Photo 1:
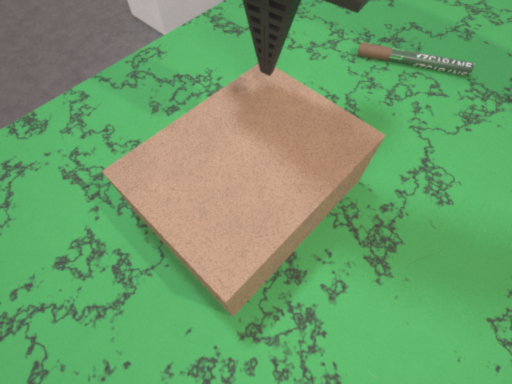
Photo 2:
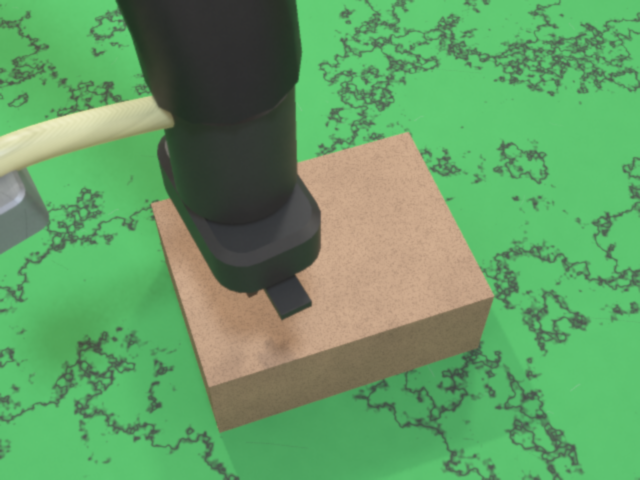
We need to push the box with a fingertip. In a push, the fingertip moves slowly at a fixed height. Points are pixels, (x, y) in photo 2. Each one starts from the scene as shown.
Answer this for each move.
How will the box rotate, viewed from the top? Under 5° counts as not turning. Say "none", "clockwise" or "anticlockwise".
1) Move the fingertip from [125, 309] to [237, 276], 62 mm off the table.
none
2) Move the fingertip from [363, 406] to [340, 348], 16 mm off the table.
none
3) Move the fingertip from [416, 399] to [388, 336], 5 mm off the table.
anticlockwise
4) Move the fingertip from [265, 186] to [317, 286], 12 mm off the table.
none
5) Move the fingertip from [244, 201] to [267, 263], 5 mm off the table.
anticlockwise
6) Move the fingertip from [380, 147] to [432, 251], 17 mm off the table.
clockwise
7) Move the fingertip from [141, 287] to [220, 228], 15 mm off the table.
clockwise
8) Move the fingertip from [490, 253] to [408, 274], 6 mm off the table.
none
